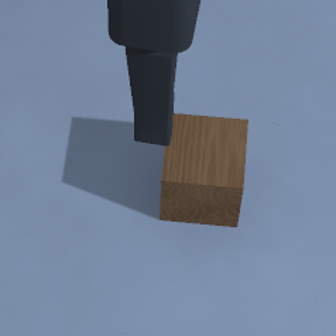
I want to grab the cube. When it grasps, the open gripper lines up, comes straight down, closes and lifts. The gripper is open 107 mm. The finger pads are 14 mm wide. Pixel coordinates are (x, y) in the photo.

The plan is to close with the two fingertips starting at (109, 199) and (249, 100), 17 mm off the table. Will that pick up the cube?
No.
